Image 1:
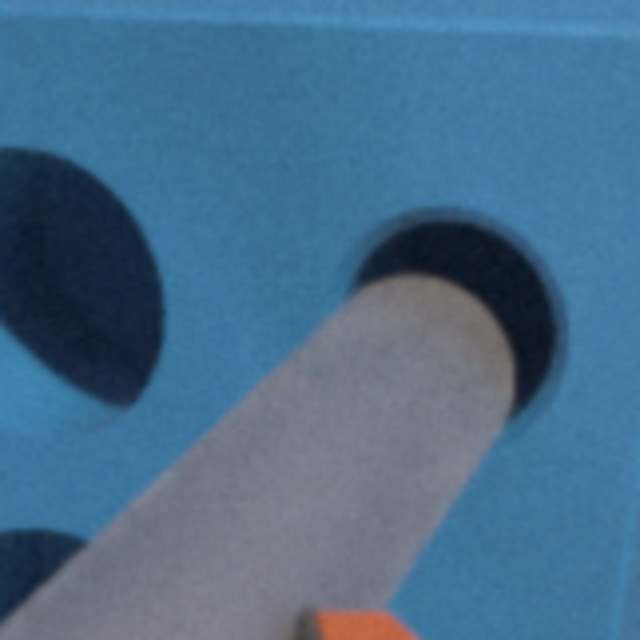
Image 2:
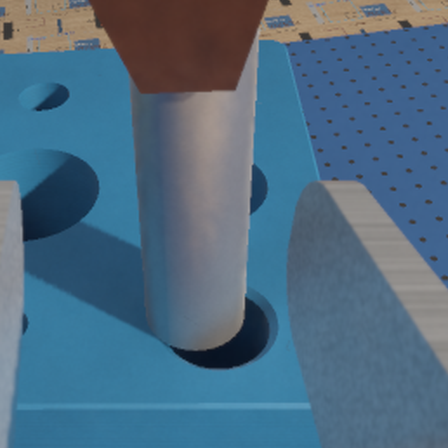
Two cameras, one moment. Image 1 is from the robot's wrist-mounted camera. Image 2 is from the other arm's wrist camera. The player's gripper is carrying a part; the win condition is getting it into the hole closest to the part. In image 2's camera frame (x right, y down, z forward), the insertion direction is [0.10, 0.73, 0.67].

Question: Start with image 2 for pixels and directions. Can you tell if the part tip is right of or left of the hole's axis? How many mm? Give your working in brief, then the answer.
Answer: Tip at (194, 312), hole at (216, 322)
Gap along the axis ≈ 0.3 mm
Pushed straight in, it lands at (194, 313)
Its miss has a component of 21.6 px left
Scale that way ≈ 3.93 px/mm
Offset = 21.6 / 3.93 = 5.5 mm
Answer: Left, 5.5 mm
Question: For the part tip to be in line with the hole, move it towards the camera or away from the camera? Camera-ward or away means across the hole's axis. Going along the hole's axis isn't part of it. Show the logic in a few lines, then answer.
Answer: Image 2: tip at (194, 312), hole at (216, 322)
Image 1: tip at (413, 379), hole at (441, 338)
Let g be the gap along the axis, d the offset away from image 2's camera, and s the offset to the right in image 2
s ≈ -5.5 mm
In image 2 it looks 2.2 mm out along the axis: 0.66 g + 0.75 d + 0.02 s = 2.2
In image 1 it looks 0.7 mm across the axis (right is positive): -0.83 d - 0.56 s = 0.7
Solving: g = 0.2 mm, d = 2.9 mm
Answer: Towards
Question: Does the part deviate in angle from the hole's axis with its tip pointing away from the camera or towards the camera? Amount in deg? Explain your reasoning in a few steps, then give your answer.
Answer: Tip at (194, 312)
50 mm back along its center line: (193, 157)
If it were straight, that would be at (195, 157)
The difference has a component of 0.6 px towards the camera
At about 2.79 px/mm, that's 0.6 / 2.79 = 0.2 mm
Its tail end leans asin(0.2 / 50) = 0° that way
Answer: 0°
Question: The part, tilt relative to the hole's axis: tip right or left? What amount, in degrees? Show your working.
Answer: Tip at (194, 312)
50 mm back along its center line: (193, 157)
If it were straight, that would be at (195, 157)
The difference has a component of 2.0 px left
At about 4.67 px/mm, that's 2.0 / 4.67 = 0.4 mm
Its tail end leans asin(0.4 / 50) = 0° that way
Answer: 0°
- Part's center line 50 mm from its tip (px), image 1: (285, 532)
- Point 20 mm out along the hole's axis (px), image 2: (217, 266)
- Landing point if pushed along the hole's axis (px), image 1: (414, 378)
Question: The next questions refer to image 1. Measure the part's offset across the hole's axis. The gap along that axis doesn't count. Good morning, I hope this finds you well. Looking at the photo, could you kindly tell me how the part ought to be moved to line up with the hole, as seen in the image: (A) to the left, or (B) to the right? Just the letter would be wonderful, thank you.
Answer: B
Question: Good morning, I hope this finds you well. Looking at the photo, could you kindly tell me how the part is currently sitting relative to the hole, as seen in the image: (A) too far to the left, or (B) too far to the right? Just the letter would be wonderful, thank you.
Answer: A
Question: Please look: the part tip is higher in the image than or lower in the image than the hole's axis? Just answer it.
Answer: Lower
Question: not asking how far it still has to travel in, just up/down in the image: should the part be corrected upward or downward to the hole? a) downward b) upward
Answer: b
